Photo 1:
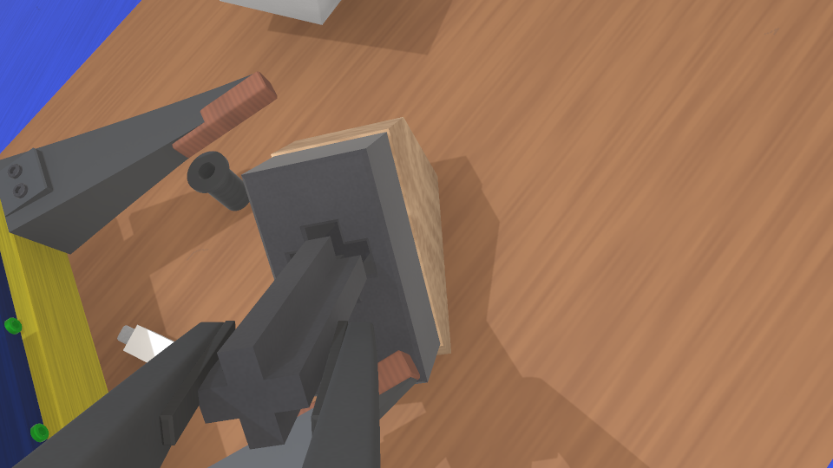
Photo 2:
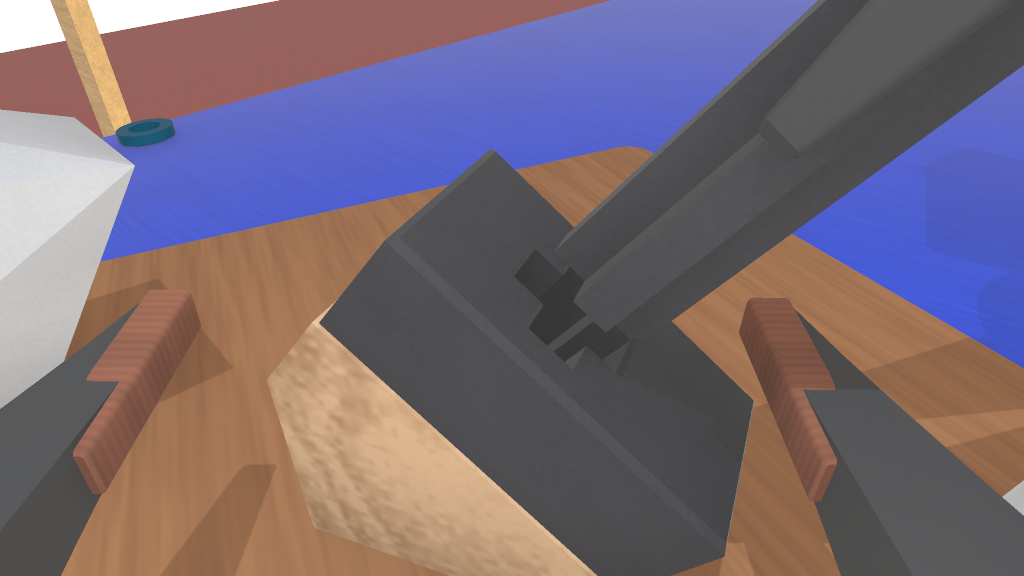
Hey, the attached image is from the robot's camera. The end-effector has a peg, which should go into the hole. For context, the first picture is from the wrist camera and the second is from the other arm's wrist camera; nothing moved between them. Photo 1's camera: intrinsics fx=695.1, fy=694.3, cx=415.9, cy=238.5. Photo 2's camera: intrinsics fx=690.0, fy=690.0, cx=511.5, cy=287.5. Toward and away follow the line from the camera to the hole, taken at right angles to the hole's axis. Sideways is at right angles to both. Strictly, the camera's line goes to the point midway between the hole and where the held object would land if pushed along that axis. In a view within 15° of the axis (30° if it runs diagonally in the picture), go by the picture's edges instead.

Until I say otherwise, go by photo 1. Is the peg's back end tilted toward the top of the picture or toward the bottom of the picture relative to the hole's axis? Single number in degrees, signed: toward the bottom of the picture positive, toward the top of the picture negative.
-1

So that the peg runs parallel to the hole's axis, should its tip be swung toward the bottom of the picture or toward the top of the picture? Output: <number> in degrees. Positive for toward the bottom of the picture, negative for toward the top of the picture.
-1

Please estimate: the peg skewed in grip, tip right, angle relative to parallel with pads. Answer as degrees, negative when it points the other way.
5

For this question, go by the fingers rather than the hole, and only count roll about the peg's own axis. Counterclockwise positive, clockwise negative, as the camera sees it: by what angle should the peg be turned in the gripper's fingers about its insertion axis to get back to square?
-13°

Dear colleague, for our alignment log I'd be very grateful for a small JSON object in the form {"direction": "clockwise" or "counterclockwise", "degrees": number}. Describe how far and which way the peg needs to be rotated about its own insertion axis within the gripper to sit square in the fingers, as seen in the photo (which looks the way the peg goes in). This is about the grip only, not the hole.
{"direction": "clockwise", "degrees": 13}

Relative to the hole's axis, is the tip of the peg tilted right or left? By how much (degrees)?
Left, 5°

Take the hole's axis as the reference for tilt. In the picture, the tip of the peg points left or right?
left

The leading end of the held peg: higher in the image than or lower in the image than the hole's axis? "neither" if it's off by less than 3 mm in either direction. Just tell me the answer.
neither

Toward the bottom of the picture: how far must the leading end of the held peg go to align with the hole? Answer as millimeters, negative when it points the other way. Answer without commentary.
-0.1
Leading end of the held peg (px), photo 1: (327, 273)
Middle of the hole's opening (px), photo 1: (331, 264)
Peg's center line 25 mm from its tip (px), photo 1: (303, 313)
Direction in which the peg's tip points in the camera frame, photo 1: [0.09, -0.31, 0.95]
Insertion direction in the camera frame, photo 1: [0.18, -0.32, 0.93]
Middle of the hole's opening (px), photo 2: (578, 307)
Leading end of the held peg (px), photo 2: (605, 286)
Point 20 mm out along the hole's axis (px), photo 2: (667, 235)
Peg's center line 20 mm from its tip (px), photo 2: (703, 204)
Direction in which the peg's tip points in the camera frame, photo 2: [-0.60, 0.56, 0.57]
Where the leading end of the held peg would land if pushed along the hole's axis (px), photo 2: (581, 305)
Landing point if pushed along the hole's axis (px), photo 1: (334, 265)
